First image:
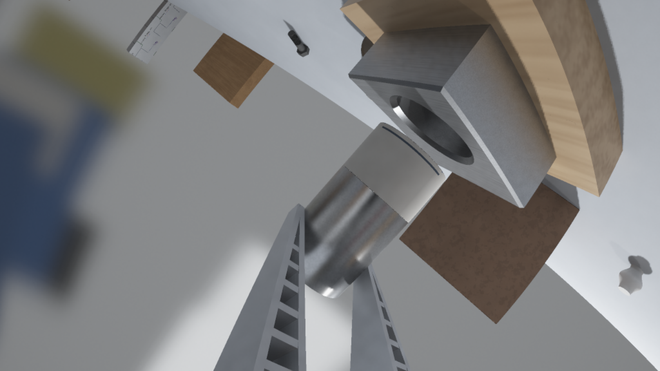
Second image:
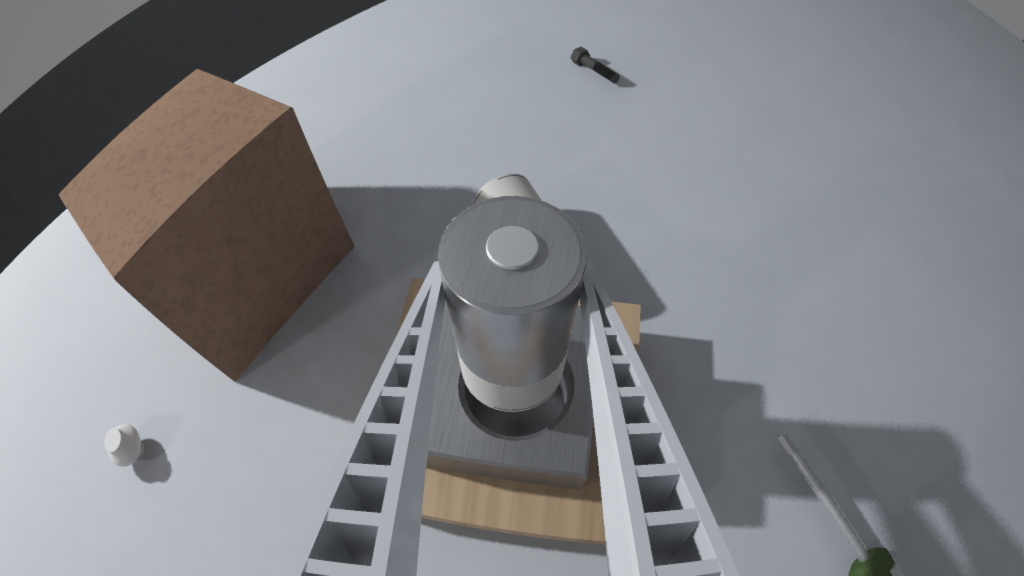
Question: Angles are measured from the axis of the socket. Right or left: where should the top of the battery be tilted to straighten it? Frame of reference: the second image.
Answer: left

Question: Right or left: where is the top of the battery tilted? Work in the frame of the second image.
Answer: right

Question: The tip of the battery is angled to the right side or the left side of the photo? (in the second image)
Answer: It is angled to the left side.

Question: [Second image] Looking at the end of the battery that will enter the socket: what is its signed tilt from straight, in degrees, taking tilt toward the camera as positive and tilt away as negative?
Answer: 2°

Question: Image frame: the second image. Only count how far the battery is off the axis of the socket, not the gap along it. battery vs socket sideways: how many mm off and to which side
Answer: 0.7 mm, left

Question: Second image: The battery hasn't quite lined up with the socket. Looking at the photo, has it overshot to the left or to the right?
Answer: It has overshot to the left.

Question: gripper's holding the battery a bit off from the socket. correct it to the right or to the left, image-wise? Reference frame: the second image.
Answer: to the right

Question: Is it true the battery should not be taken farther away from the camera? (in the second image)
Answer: Yes

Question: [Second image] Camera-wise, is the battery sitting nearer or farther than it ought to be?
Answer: farther
